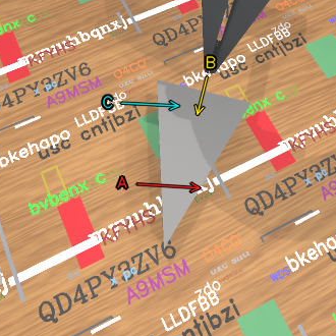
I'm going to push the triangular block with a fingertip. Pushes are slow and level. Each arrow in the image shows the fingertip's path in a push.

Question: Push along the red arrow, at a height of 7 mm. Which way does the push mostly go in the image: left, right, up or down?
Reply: right

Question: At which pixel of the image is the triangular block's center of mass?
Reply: [188, 147]

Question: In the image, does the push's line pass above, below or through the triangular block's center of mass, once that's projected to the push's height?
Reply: Below it

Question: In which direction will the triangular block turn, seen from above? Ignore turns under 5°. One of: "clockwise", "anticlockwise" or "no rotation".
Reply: anticlockwise
